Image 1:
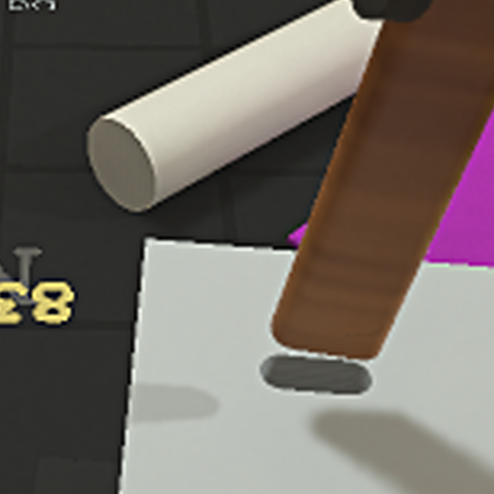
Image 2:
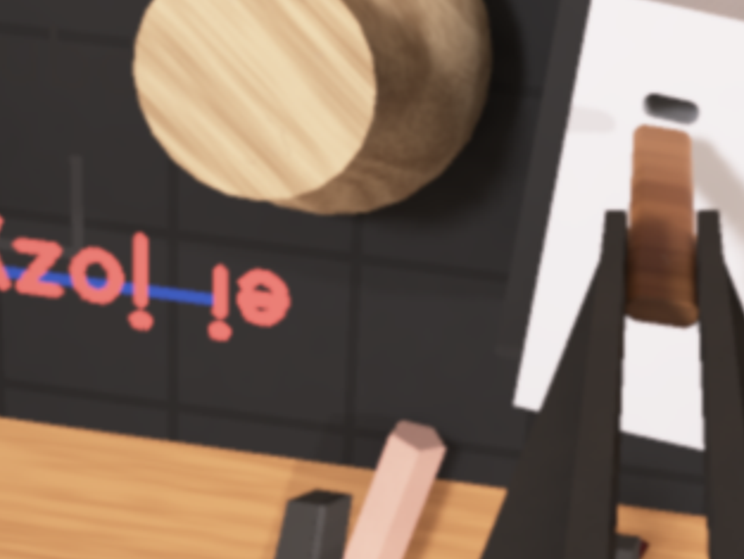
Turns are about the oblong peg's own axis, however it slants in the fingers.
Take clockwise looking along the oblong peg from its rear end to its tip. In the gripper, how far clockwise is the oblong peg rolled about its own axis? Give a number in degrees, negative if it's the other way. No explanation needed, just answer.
10
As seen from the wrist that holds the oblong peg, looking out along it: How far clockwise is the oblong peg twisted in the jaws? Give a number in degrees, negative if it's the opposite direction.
10
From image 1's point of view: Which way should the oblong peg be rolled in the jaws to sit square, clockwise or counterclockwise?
counterclockwise
